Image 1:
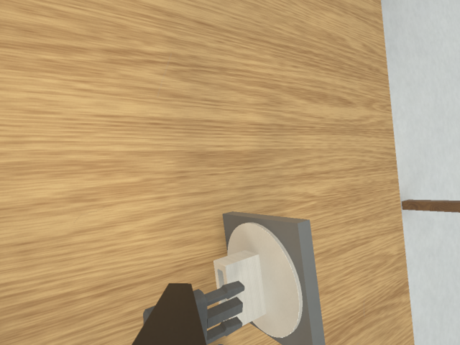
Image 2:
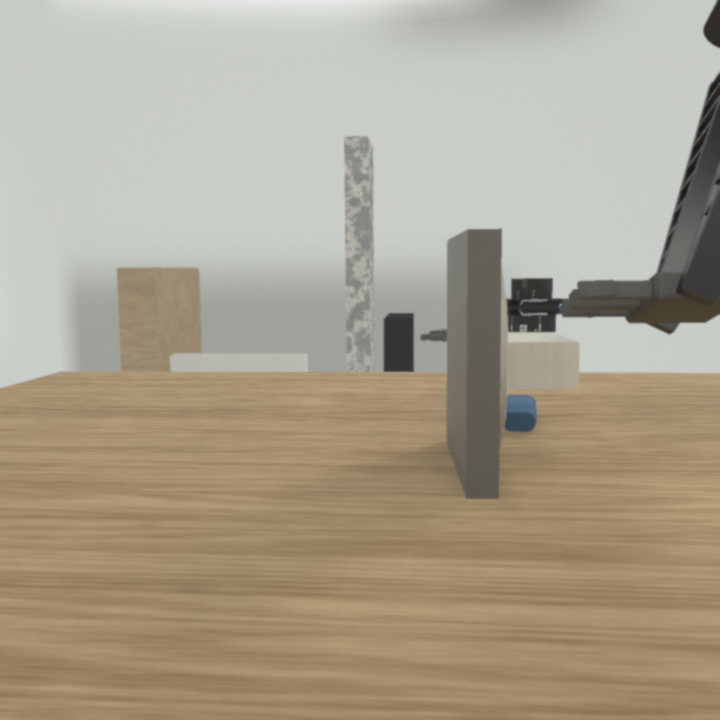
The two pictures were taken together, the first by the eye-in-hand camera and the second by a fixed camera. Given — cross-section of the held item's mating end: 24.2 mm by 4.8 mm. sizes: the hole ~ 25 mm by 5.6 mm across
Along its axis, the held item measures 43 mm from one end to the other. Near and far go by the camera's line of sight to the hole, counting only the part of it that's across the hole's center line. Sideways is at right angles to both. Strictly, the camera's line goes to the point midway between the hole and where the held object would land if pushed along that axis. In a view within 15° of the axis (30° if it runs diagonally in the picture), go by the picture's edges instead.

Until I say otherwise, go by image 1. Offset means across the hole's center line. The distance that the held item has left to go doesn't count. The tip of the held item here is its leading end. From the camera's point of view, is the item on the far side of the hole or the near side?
The near side

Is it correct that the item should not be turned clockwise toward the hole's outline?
Yes

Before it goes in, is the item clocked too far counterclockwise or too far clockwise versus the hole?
clockwise

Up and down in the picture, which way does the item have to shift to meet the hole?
Up

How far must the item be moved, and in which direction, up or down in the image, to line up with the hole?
7 mm up
